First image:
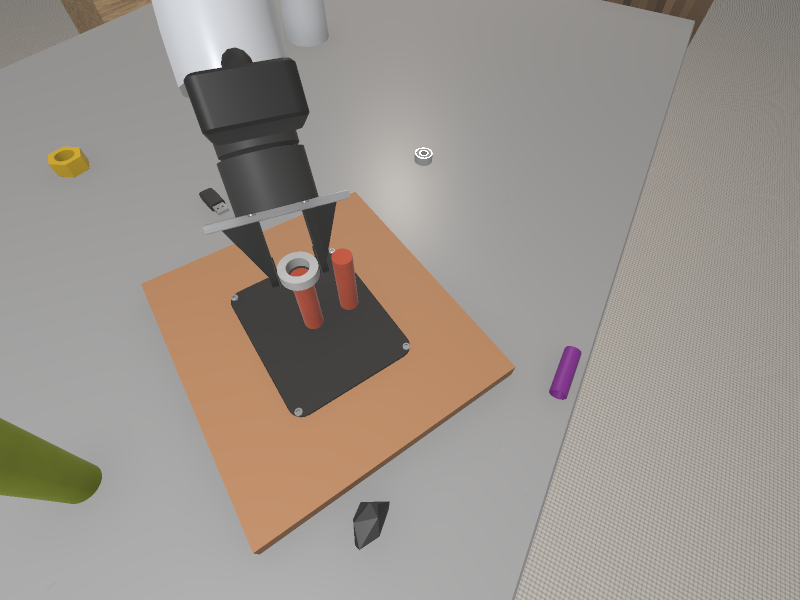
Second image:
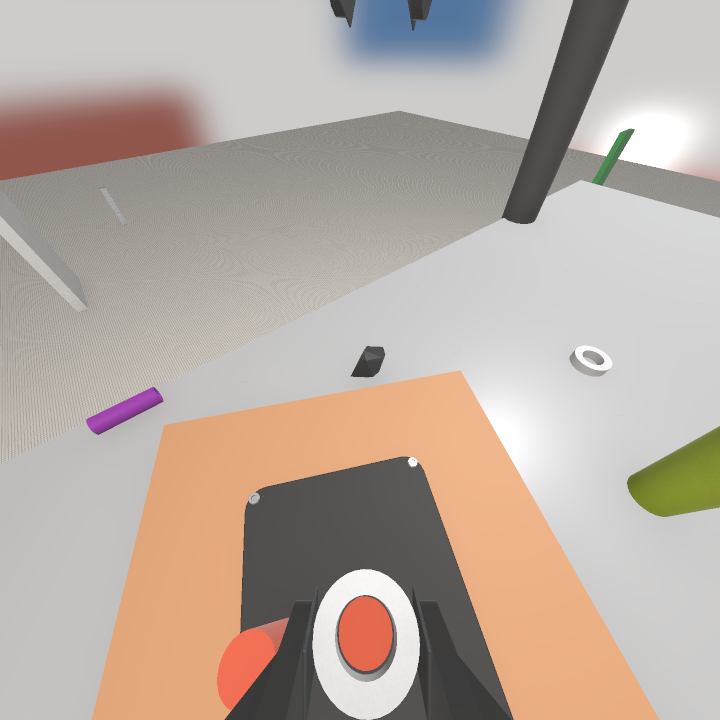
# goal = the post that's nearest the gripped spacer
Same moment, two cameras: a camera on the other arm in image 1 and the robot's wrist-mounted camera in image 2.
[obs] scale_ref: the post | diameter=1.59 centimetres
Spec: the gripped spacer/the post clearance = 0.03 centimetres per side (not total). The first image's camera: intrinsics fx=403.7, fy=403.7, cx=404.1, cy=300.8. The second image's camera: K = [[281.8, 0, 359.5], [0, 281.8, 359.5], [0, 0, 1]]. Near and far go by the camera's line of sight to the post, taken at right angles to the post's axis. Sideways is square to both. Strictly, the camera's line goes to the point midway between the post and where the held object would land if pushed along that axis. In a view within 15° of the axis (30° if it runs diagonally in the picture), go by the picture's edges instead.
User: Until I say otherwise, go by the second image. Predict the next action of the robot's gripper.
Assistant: It's lined up and straight, so push it straight on.
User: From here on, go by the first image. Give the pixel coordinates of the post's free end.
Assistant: (300, 276)
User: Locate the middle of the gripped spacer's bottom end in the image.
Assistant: (300, 274)
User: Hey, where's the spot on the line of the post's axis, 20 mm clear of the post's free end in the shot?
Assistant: (295, 258)
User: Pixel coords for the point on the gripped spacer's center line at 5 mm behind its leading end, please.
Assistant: (298, 270)
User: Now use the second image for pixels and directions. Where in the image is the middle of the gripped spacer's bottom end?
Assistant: (365, 632)
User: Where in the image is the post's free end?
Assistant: (365, 631)
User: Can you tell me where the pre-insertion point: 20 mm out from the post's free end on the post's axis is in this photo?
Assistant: (366, 639)
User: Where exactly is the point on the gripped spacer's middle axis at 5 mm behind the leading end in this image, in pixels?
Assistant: (365, 634)
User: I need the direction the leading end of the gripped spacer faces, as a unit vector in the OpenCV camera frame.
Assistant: [0.00, 0.64, 0.77]
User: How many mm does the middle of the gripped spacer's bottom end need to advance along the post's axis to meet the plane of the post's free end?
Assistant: 2.2 mm
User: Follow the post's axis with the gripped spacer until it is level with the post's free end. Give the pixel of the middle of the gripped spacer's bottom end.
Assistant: (365, 631)
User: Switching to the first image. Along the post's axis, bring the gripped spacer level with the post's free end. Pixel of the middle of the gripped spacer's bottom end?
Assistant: (300, 276)
